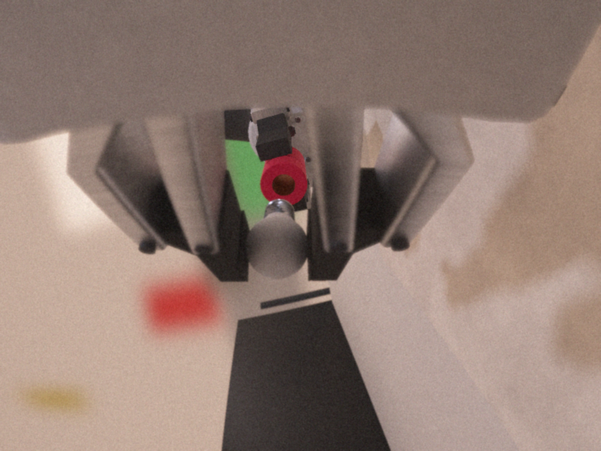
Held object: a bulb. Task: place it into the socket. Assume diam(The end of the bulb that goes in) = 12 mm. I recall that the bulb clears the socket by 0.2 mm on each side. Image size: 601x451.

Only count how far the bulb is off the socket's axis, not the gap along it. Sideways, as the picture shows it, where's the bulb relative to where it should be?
Too far left

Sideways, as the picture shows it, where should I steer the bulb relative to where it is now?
Further right

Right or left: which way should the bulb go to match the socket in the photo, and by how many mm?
Right, 0.9 mm

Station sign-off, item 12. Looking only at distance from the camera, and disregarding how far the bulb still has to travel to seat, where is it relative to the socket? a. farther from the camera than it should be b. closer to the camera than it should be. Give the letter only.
b

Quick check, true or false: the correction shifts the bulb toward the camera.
False

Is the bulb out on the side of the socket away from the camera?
No
